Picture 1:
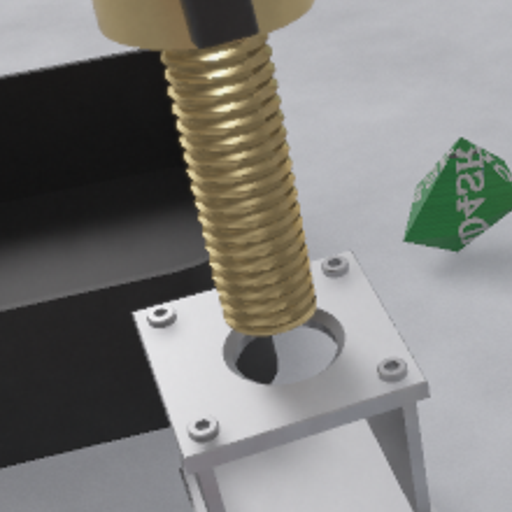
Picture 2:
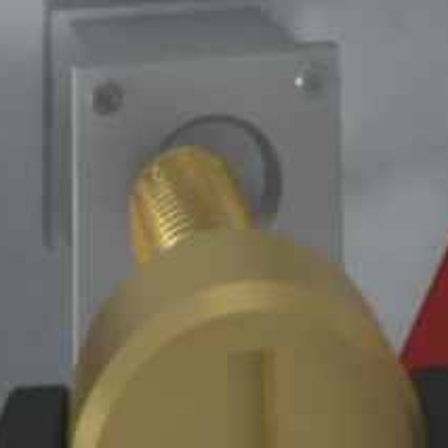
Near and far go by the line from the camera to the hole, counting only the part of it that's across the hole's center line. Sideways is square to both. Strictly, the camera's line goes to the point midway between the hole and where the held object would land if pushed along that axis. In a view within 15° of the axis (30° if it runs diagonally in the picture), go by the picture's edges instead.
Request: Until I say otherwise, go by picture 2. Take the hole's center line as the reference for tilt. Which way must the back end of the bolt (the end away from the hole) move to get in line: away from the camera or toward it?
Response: Away from the camera
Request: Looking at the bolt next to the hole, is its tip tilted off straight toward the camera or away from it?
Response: Its tip is tilted off away from the camera.
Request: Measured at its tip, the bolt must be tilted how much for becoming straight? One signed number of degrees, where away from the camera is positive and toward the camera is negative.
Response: -5°
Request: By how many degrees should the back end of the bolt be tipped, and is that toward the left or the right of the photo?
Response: 5°, toward the right.
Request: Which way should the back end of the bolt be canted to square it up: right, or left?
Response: It should be canted right.
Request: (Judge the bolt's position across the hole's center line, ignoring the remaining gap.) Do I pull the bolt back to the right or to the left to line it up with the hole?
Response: right
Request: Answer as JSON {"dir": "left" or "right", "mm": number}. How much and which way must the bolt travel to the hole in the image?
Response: {"dir": "right", "mm": 5}
